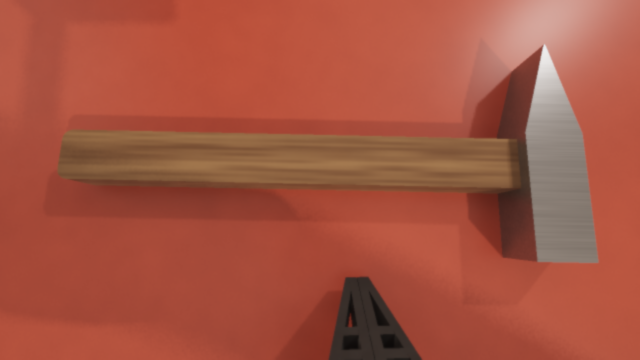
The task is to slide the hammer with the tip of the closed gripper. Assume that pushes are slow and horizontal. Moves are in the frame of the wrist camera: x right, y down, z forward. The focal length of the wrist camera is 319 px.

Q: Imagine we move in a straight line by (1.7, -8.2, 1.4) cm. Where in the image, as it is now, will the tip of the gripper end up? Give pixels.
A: (388, 100)

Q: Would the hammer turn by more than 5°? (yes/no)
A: yes
